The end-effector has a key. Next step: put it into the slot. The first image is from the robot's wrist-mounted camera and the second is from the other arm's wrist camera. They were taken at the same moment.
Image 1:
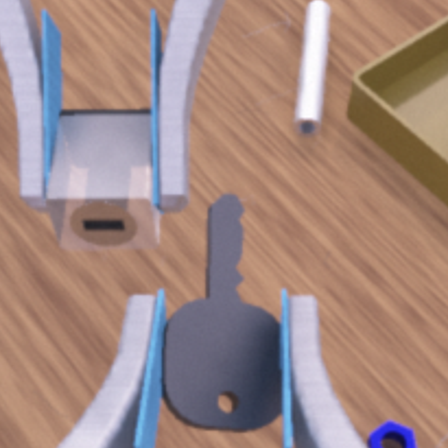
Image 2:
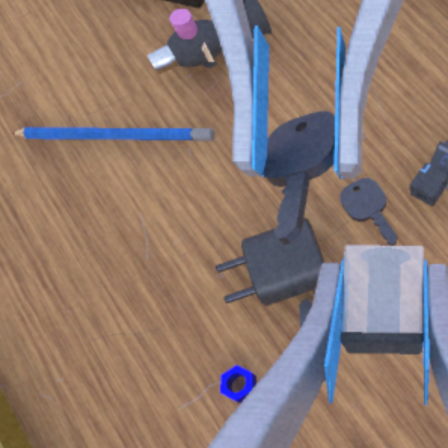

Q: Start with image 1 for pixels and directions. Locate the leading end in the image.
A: [228, 196]
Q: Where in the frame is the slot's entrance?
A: [103, 224]
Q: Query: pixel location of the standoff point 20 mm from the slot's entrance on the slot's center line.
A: [94, 304]
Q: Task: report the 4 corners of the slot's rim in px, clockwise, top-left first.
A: [81, 219], [123, 219], [125, 230], [84, 230]
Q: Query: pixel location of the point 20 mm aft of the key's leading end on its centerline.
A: [226, 292]
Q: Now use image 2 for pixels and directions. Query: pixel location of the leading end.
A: [284, 241]
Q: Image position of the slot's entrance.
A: [385, 256]
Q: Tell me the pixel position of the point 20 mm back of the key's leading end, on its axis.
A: [294, 184]
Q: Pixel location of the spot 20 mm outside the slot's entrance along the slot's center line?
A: [387, 190]
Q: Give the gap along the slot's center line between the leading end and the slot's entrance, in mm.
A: 1
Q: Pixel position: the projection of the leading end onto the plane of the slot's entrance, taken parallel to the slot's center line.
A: [284, 243]
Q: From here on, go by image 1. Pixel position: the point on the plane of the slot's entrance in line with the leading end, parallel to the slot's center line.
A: [228, 194]
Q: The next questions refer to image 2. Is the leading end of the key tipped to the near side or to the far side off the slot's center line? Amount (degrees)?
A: 15° to the near side
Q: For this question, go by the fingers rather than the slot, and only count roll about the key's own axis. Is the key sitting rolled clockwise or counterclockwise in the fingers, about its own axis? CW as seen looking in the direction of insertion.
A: clockwise
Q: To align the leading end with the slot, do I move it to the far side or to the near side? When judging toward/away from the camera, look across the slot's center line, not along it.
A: far side
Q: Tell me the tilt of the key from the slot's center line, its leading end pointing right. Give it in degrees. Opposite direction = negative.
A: -3
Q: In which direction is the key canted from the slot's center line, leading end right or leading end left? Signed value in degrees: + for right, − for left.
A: -3
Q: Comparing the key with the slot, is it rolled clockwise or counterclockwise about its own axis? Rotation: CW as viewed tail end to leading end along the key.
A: clockwise
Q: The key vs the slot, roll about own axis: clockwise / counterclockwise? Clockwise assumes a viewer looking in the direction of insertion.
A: clockwise
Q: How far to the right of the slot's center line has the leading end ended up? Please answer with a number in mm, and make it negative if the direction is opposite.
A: -27
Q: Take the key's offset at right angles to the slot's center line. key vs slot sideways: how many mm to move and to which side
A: 27 mm, right
